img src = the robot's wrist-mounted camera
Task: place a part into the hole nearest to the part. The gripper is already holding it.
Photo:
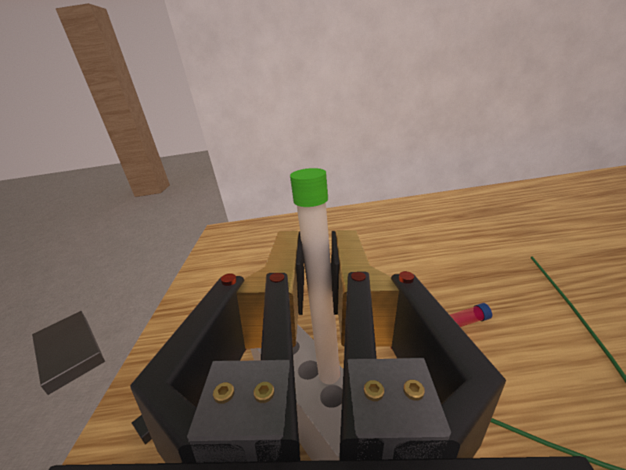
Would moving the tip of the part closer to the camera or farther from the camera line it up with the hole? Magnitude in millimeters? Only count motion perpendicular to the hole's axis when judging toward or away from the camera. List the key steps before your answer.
Leading end at (329, 375), hole at (332, 396)
Gap along the axis ≈ 8.1 mm
Pushed straight in, it lands at (331, 386)
Its miss has a component of 9.7 px farther from the camera
Scale that way ≈ 1.76 px/mm
Offset = 9.7 / 1.76 = 5.5 mm
Final answer: 5.5 mm closer
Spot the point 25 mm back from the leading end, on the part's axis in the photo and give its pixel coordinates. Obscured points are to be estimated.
(325, 339)
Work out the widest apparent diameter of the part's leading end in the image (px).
19
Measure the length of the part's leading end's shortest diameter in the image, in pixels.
17
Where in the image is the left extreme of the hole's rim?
(320, 398)
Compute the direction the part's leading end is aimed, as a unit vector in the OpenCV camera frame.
[0.09, 0.89, 0.45]
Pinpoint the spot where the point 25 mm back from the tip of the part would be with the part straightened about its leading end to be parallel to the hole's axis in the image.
(323, 340)
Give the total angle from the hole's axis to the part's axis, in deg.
3
